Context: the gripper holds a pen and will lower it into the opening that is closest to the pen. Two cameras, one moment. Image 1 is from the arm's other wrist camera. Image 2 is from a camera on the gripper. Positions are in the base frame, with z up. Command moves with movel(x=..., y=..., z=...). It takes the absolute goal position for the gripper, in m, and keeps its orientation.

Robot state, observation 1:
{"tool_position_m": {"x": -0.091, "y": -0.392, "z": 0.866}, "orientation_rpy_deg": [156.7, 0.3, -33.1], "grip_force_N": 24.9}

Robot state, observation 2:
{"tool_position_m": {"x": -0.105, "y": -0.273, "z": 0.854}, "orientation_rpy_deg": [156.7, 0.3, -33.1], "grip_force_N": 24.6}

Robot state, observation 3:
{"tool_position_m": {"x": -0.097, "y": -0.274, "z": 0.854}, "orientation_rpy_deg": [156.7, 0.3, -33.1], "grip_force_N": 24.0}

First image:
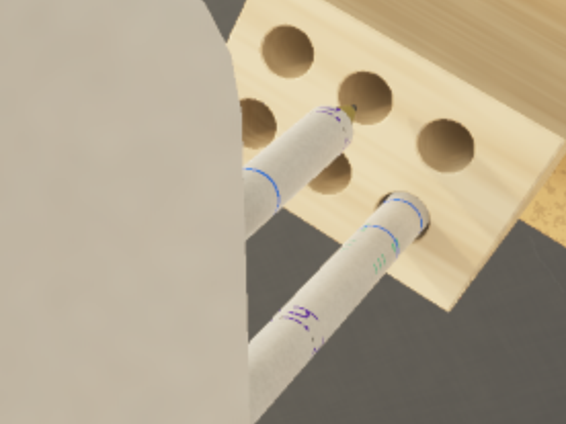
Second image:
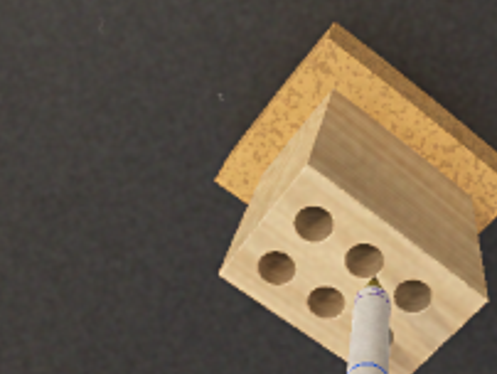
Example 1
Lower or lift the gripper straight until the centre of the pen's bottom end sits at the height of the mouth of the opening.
movel(x=-0.097, y=-0.274, z=0.842)
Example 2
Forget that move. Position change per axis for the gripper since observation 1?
{"x": -0.006, "y": 0.118, "z": -0.012}
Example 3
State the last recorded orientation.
[156.7, 0.3, -33.1]
